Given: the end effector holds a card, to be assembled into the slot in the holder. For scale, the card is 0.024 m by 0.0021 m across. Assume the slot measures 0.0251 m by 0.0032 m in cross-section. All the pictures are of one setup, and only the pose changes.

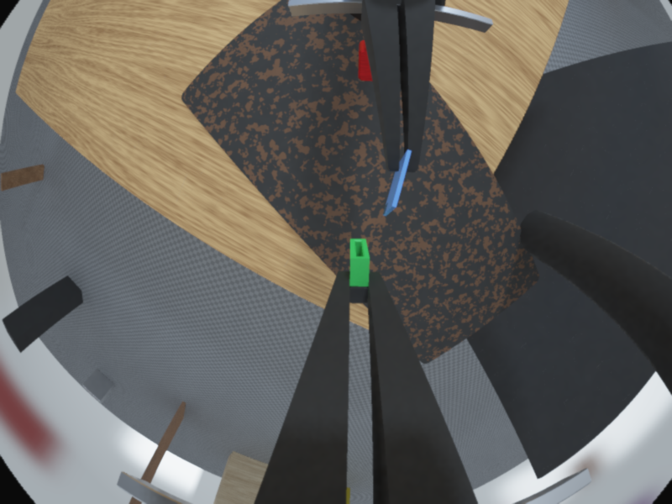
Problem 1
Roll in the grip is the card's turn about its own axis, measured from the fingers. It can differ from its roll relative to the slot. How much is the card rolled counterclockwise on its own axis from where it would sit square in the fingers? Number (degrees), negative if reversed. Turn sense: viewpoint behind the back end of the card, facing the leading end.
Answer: 3

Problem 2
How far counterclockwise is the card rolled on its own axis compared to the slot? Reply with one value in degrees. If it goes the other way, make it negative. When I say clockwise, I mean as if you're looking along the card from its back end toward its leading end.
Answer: 0

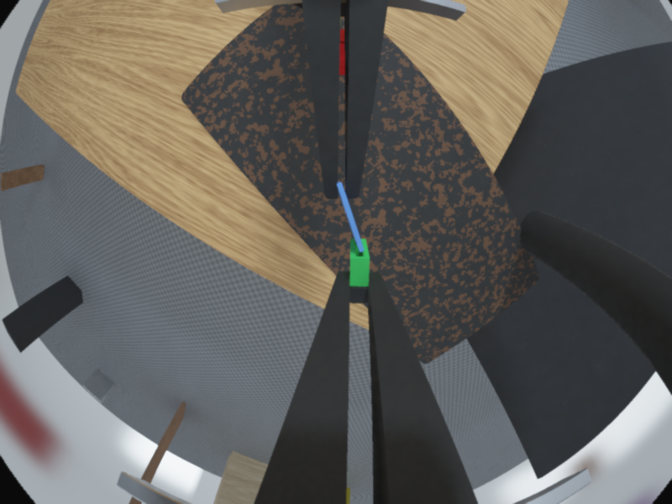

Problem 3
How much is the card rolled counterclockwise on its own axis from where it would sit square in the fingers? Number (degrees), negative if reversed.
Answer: 0

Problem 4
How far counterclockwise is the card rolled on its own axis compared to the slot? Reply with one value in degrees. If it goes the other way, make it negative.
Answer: 5

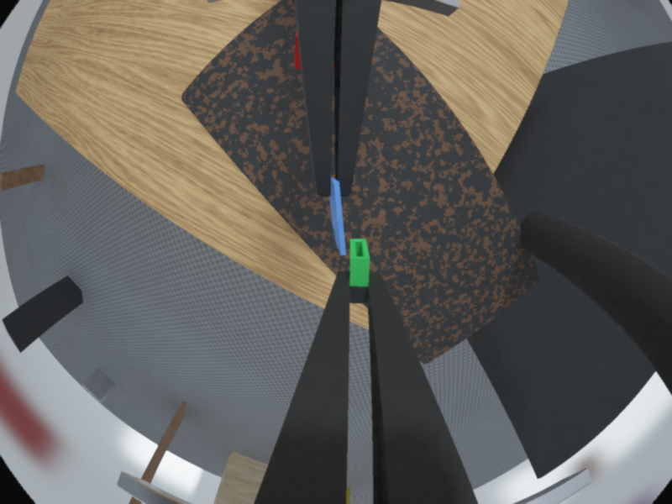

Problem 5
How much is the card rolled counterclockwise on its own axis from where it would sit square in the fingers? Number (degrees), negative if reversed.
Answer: 1

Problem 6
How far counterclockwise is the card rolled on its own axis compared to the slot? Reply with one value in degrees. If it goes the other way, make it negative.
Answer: 11

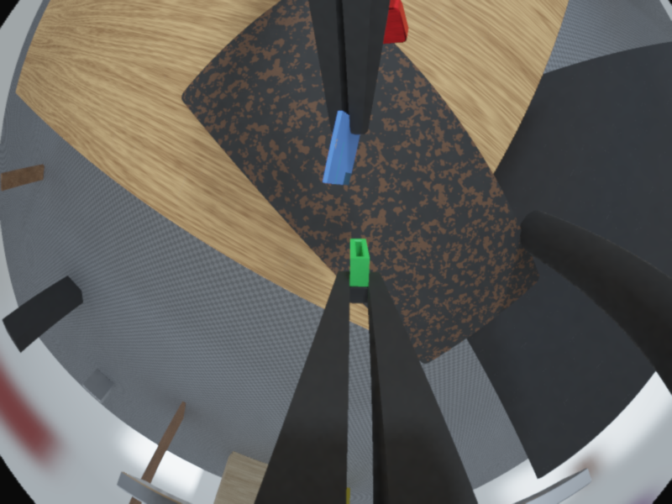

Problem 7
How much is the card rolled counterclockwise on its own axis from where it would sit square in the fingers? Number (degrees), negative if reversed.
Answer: 1

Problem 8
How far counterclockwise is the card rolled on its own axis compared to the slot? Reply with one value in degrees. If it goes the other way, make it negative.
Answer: -23
